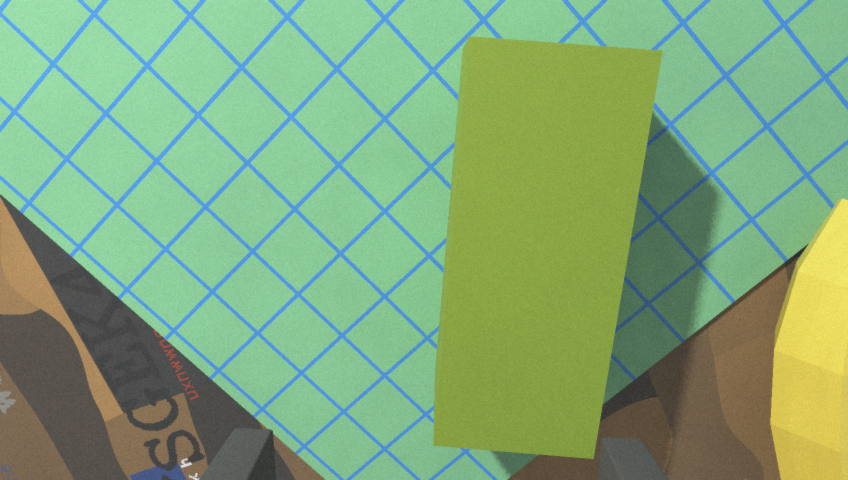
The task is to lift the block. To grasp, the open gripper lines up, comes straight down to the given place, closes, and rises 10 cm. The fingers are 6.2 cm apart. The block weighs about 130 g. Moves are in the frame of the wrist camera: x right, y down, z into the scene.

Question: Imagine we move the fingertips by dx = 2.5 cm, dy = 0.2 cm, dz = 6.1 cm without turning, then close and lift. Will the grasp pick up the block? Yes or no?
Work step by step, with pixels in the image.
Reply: Open fingertips: (411, 398) and (619, 403)
Their height above the table: 0.8 cm
Way in: clear.
The fingers overlap it by 3.0 cm from their tips.
Width at the pads: 3.9 cm
Once gripped, the pads press on it head-on.
Weight: about 130 g
Center of mass: (525, 245), 4.7 cm horizontally from the middle of where it's gripped
The pads can hold that.
Answer: Yes

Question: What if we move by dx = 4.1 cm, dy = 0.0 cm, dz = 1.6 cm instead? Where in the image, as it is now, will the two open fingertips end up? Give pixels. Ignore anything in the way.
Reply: (480, 443) and (762, 450)

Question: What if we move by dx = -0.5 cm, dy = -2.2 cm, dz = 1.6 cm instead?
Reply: (273, 344) and (553, 350)
